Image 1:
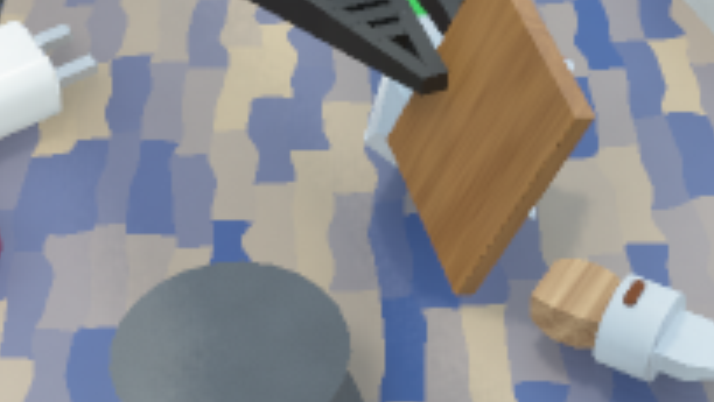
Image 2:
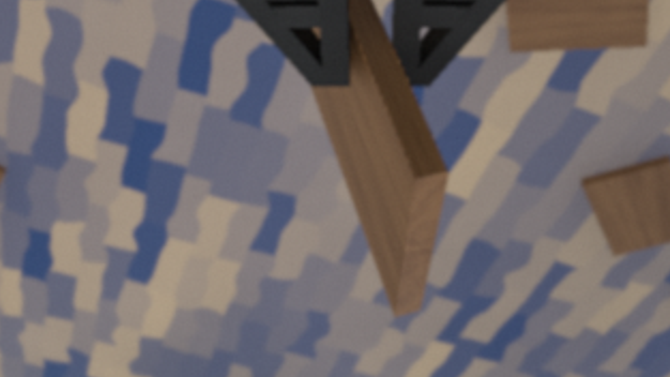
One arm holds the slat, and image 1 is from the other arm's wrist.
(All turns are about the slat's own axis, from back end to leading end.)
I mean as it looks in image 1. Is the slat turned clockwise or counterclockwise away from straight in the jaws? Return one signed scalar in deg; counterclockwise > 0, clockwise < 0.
-18

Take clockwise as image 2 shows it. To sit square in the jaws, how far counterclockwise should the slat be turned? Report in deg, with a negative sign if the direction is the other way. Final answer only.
-18
